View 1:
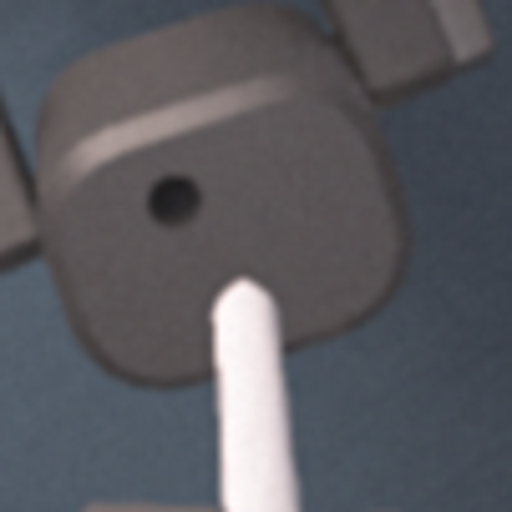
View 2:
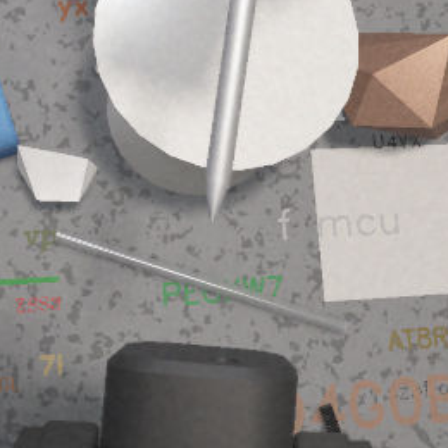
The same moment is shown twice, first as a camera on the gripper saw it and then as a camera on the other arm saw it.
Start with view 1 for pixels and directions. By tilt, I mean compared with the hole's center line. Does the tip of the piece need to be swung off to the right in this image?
No.
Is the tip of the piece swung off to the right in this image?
Yes.
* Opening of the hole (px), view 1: (174, 201)
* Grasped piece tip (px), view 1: (243, 284)
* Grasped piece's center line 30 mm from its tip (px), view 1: (259, 468)
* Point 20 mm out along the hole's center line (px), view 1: (194, 291)
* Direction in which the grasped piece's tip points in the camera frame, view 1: [-0.06, -0.15, 0.99]
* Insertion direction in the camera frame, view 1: [-0.13, -0.13, 0.98]
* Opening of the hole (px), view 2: (223, 360)
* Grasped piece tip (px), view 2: (211, 221)
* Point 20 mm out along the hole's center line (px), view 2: (234, 219)
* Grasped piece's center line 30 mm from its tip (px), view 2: (240, 19)
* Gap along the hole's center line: 19.5 mm
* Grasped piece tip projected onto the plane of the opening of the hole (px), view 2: (201, 357)
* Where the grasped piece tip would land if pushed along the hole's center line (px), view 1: (219, 197)
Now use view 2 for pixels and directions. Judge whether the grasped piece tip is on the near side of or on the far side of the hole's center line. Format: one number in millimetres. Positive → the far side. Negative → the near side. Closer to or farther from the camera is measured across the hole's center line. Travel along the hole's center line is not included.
1.1
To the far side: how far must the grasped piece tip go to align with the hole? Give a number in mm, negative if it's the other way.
-1.1
